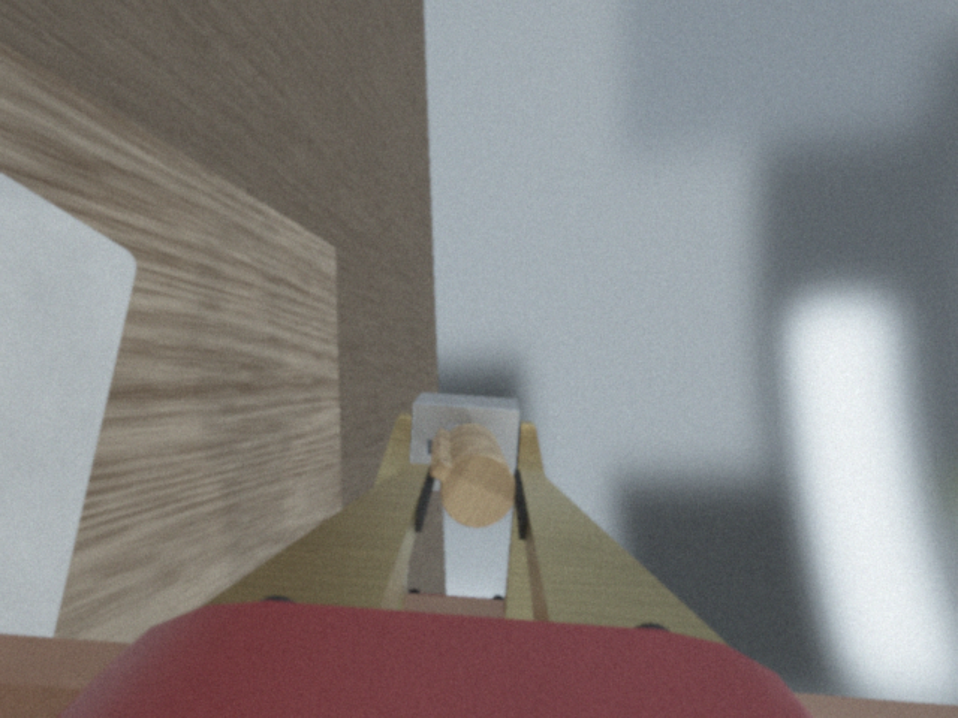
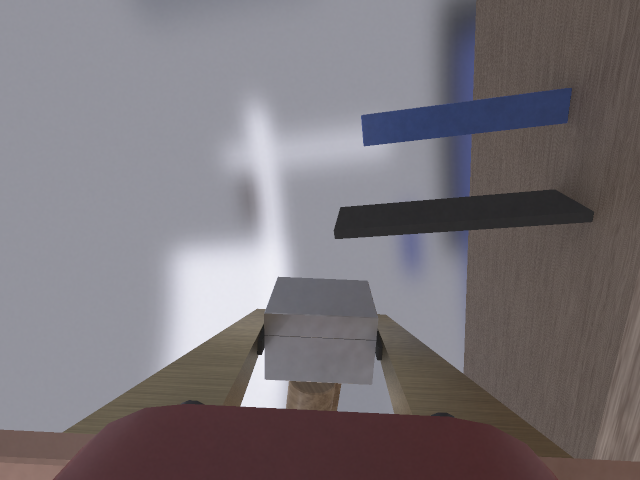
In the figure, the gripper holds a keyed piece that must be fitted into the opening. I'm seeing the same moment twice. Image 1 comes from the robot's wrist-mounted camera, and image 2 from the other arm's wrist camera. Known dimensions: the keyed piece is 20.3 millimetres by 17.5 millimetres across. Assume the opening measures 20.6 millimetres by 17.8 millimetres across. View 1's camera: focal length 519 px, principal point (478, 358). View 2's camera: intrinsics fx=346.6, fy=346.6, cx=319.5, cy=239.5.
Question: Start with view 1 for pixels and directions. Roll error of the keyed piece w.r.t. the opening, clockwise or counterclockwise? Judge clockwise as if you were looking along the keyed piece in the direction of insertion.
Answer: Clockwise

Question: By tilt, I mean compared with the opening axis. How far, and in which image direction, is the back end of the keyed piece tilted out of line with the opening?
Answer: 5° to the right

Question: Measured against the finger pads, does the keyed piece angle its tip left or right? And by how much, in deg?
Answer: Left, 5°

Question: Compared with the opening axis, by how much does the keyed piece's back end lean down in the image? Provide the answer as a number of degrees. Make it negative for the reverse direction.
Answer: 0

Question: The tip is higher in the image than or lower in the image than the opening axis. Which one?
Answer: Higher
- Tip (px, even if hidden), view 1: (469, 451)
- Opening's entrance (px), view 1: (463, 450)
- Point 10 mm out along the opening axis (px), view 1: (462, 458)
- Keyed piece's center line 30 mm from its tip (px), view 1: (476, 482)
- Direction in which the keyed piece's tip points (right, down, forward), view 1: [-0.07, -0.07, 1.00]
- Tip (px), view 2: (312, 377)
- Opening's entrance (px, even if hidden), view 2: (319, 356)
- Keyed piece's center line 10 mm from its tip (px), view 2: (309, 399)
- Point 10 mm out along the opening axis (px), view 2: (318, 379)
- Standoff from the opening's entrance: 10.8 mm
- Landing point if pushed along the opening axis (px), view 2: (313, 352)
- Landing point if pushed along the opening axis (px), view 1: (470, 443)

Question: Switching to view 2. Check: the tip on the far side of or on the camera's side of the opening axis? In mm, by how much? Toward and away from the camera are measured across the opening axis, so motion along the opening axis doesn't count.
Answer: Far side, 2.3 mm

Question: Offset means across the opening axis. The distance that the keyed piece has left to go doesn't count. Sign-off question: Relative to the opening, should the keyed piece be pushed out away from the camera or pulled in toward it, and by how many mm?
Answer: In toward the camera, 2.3 mm
